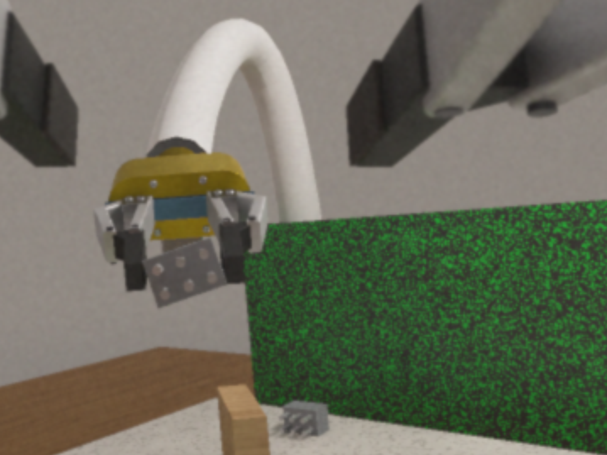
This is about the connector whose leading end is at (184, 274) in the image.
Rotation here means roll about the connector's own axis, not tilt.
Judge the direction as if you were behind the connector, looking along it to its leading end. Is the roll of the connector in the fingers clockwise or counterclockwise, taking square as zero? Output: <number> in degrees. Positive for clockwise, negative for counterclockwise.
15
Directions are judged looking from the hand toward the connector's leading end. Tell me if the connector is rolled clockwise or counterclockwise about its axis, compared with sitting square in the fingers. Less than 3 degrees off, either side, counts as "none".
Clockwise
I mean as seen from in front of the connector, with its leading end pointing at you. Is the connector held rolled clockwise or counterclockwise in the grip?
Counterclockwise
